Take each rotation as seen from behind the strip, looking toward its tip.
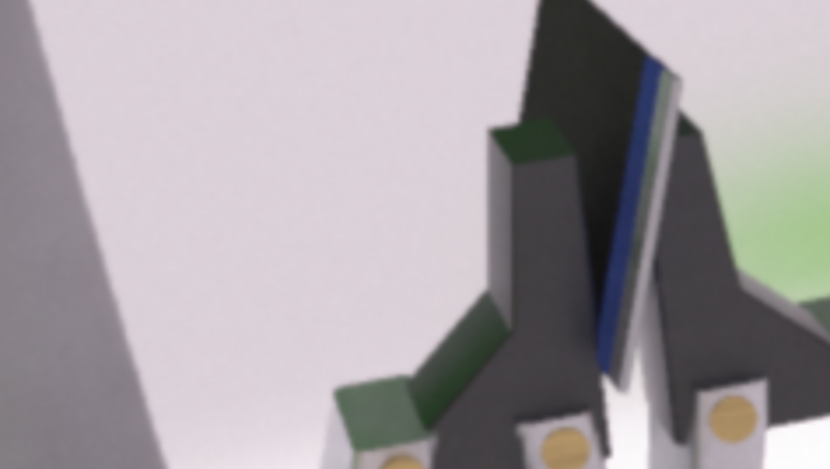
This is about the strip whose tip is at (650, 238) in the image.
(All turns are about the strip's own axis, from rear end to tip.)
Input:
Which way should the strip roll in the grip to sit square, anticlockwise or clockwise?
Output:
clockwise
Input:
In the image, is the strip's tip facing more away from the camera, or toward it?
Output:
toward
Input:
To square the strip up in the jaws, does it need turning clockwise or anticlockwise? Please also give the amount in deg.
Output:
clockwise, 17 degrees
